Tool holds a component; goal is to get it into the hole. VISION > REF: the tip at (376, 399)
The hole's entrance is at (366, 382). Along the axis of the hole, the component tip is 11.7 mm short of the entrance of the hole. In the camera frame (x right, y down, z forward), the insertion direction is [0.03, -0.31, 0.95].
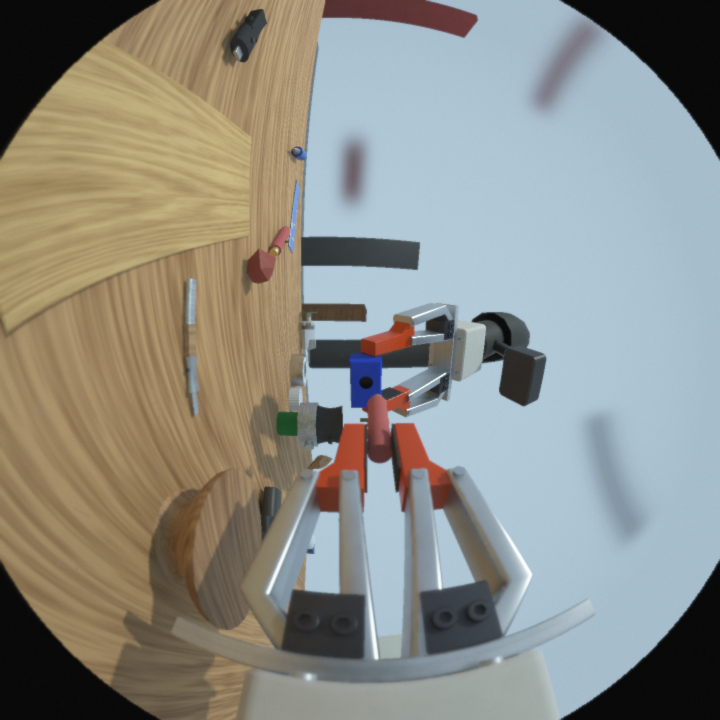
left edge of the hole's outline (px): (359, 382)
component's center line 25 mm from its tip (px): (378, 419)
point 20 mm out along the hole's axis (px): (365, 395)
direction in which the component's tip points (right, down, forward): [0.03, -0.29, 0.96]
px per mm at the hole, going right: 1.5
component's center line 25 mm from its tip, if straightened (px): (378, 419)

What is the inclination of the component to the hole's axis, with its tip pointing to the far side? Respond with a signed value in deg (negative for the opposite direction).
1

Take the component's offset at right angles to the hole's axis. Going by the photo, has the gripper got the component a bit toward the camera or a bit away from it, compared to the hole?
A bit away from the camera, 7 mm.

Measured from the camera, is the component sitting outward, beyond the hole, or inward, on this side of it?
Outward
